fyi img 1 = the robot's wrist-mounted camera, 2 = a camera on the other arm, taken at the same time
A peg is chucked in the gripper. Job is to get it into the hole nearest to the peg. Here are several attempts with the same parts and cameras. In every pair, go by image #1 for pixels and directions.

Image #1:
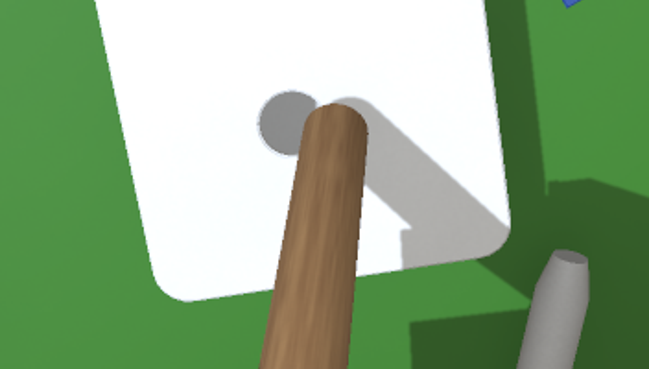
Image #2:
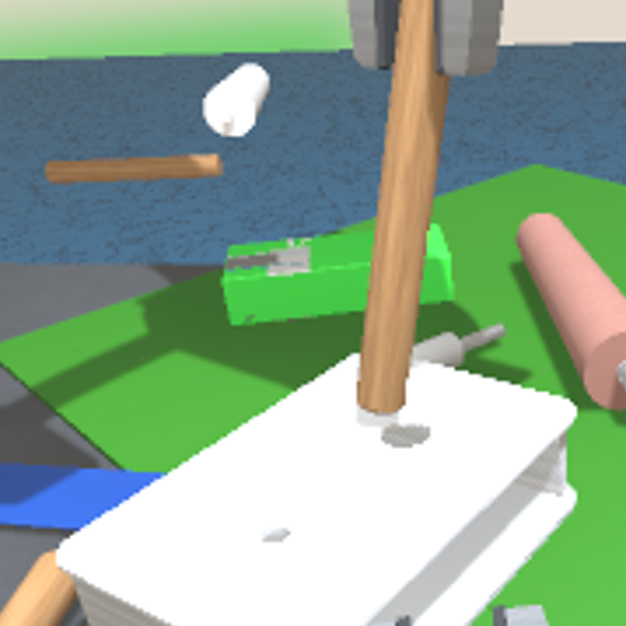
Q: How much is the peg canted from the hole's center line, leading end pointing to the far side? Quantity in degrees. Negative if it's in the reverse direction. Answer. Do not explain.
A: -13
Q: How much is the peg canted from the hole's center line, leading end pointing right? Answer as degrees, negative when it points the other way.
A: +5
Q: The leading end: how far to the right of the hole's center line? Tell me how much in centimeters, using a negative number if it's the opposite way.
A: +0.67
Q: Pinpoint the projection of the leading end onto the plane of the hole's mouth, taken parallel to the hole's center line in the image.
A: (335, 122)

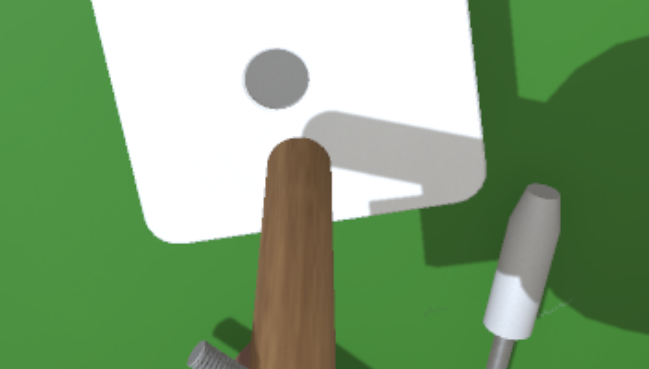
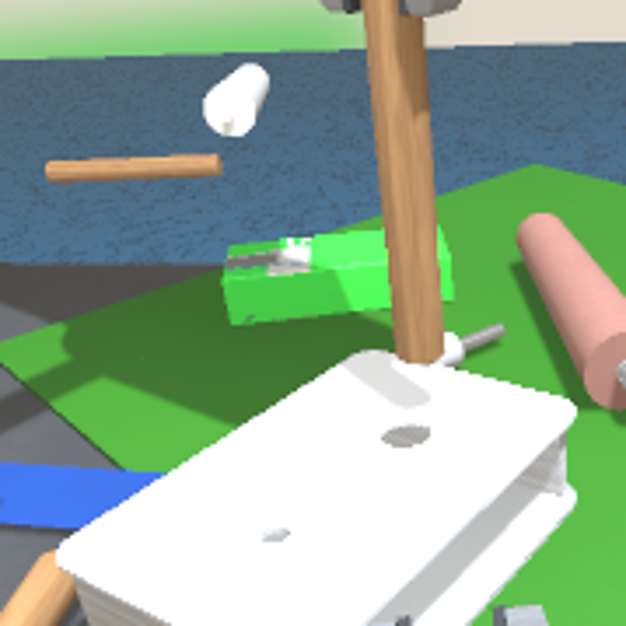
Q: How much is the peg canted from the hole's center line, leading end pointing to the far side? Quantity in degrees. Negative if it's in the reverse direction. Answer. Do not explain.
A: 0
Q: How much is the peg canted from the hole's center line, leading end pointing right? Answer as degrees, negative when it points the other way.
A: +1
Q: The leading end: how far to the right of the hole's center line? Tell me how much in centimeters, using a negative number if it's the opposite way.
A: +0.36
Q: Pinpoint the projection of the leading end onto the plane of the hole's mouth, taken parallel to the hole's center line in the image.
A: (298, 132)
